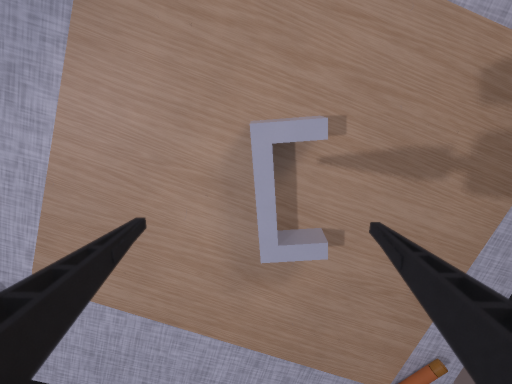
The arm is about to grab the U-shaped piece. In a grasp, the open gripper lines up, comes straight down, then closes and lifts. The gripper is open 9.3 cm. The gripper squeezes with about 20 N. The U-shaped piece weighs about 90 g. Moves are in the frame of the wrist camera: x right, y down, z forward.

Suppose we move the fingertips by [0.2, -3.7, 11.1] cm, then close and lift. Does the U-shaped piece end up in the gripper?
Yes.

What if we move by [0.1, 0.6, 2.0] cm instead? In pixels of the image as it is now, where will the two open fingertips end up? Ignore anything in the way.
[163, 230] and [356, 234]

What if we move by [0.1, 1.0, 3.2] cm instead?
[170, 234] and [347, 238]

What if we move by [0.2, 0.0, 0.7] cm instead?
[156, 221] and [367, 225]

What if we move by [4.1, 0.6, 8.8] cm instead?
[248, 218] and [378, 220]
